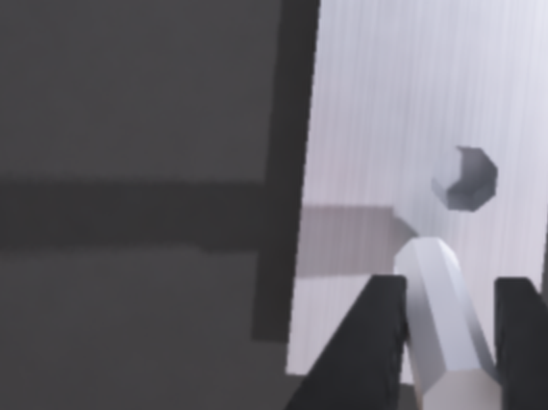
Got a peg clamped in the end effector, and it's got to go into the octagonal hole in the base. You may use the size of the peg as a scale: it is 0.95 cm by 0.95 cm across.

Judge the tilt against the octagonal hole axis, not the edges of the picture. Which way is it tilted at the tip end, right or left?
left
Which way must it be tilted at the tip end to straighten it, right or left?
right
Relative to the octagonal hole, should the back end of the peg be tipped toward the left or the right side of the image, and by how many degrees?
Toward the left side, 8 degrees
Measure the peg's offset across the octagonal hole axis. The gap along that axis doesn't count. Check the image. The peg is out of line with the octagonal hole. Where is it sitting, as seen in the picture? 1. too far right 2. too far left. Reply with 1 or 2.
2
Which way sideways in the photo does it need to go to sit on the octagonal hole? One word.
right
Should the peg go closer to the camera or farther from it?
Closer
